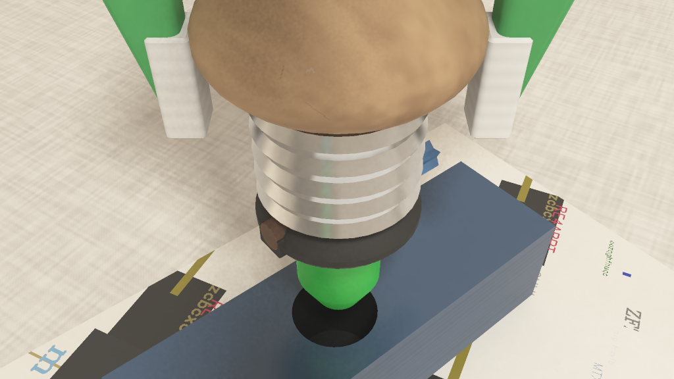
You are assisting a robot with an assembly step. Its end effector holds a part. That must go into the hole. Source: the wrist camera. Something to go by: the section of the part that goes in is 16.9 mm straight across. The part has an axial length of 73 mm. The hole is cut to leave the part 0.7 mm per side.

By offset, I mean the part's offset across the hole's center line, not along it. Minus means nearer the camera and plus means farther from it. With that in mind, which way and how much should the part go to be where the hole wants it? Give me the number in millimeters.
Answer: -3 mm
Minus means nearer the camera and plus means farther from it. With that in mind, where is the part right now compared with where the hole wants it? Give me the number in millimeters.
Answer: +3 mm
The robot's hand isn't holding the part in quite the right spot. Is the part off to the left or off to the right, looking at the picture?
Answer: It's off to the right.
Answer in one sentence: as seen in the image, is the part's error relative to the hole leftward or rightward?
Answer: Its error is rightward.
